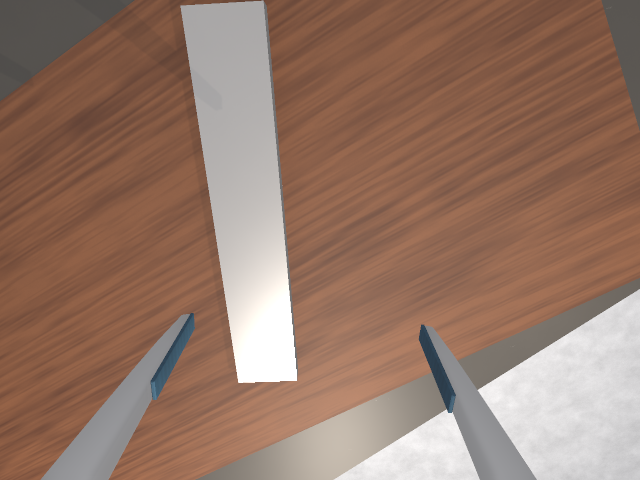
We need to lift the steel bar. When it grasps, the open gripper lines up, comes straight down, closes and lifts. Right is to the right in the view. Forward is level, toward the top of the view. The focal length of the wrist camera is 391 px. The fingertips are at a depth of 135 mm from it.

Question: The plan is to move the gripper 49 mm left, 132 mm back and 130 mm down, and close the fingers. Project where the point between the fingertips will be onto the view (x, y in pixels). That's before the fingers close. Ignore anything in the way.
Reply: [251, 379]

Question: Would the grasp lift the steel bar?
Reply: No
